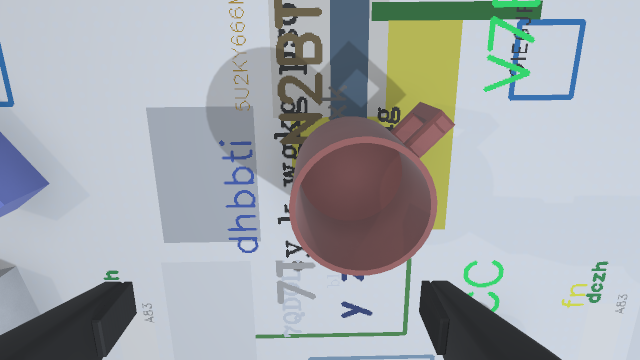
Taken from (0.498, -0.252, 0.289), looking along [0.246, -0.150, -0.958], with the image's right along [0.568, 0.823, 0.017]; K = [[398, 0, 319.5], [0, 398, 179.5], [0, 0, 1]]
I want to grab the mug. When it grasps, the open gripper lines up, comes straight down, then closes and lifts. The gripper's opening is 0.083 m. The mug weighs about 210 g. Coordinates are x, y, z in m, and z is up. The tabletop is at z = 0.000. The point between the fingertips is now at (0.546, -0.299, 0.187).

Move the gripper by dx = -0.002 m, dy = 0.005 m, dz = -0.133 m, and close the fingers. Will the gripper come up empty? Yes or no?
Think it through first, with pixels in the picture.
Open fingertips: (233, 165) and (369, 165)
Their height above the table: 0.054 m
Way in: clear.
The fingers overlap it by 0.026 m from their tips.
Width at the pads: 0.009 m
Once gripped, the pads press on it about 10° from head-on.
Weight: about 210 g
Center of mass: (361, 178), 0.041 m horizontally from the middle of where it's gripped
The pads can hold that.
Answer: No
